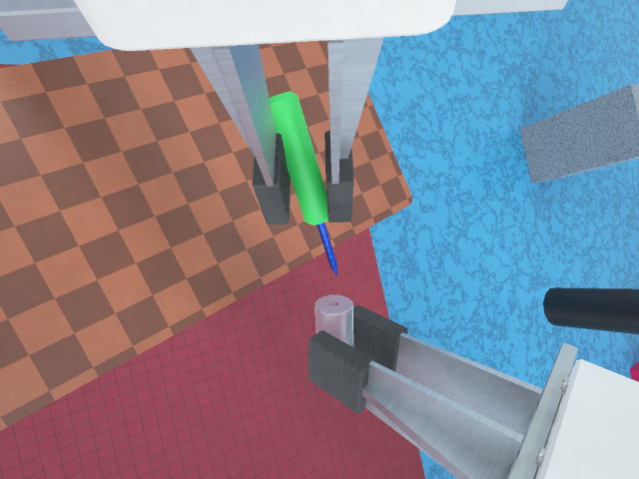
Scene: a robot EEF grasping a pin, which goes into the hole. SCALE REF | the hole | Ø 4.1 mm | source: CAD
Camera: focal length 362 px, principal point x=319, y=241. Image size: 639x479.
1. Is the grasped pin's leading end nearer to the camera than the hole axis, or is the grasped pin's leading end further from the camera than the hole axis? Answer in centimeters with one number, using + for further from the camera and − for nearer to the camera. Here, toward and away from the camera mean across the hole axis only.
0.43
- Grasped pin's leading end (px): x=337, y=275
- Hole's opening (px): x=333, y=303
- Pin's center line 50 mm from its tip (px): x=303, y=167
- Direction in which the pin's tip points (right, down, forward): [0.29, 0.90, 0.33]
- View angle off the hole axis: 60°
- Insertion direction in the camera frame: [0.05, 0.94, 0.35]
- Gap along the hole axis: 1.19 cm
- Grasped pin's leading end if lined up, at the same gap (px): x=333, y=279
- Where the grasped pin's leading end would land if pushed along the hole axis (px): x=337, y=298
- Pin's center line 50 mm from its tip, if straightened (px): x=333, y=162
